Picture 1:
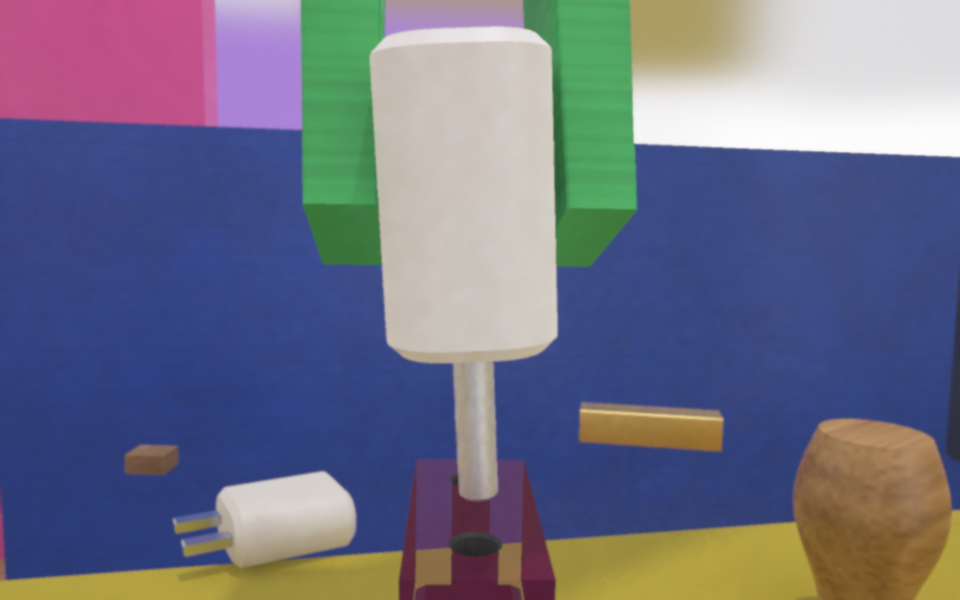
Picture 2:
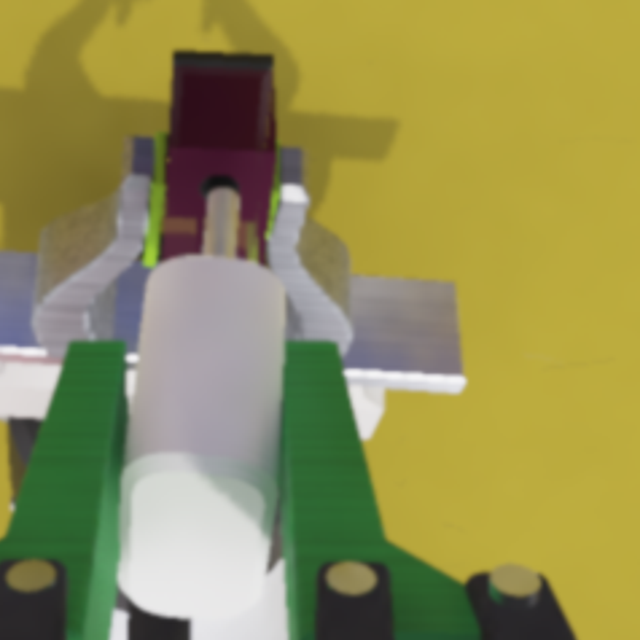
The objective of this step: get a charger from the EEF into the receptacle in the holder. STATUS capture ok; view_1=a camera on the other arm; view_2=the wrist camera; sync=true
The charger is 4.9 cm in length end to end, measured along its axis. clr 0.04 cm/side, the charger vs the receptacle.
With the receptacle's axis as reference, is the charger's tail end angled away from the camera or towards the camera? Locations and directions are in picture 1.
Towards

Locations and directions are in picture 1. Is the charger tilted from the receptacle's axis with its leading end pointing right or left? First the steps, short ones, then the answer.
Leading end at (476, 462)
30 mm back along its center line: (466, 224)
If it were straight, that would be at (480, 224)
The difference has a component of 14.0 px left
At about 8.33 px/mm, that's 14.0 / 8.33 = 1.7 mm
Its tail end leans asin(1.7 / 30) = 3° that way, so its leading end points right
Answer: Right

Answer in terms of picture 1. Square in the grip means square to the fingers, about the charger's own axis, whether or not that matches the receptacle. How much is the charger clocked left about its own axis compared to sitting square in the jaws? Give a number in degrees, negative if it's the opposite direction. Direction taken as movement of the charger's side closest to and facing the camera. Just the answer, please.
+4

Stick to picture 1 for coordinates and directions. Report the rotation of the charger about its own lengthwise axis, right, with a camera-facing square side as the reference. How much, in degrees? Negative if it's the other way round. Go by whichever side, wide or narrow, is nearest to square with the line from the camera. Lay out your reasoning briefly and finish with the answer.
Across its leading end, its midline runs from (459, 463) to (492, 462)
Square to the camera, that would run from (459, 463) to (493, 462)
So it's rolled about 1° right
Answer: +1

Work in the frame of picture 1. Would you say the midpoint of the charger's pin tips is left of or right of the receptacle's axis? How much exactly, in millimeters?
Right, 0.3 mm

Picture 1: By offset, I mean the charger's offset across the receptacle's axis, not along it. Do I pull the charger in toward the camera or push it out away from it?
Pull it in toward the camera, 3.4 mm.

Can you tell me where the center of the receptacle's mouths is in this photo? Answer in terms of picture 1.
(473, 508)

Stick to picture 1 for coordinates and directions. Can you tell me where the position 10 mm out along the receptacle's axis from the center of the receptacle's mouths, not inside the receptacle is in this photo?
(474, 429)

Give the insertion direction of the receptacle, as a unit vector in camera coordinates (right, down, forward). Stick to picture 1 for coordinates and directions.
[-0.02, 0.99, 0.13]

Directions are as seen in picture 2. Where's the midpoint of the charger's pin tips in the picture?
(219, 240)

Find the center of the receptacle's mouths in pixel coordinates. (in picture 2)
(215, 234)

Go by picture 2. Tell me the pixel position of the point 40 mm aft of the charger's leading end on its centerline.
(199, 481)

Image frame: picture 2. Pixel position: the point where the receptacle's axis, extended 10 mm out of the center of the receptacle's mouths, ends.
(215, 284)

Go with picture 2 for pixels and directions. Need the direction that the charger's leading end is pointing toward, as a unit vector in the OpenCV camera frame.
[0.09, -0.66, 0.74]

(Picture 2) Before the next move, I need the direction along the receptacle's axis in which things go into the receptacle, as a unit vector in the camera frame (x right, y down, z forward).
[0.03, -0.64, 0.77]

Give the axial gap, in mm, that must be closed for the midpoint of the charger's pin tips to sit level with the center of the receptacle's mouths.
4.6 mm

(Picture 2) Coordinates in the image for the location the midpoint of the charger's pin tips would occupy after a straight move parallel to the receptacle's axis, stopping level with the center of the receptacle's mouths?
(219, 218)

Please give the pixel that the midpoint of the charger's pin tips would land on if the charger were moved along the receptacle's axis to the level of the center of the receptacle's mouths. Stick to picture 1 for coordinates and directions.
(475, 497)

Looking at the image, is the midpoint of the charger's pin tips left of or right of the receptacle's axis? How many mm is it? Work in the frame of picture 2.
Right, 0.6 mm

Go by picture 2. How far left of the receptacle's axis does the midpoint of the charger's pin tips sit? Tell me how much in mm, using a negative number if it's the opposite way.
-0.6
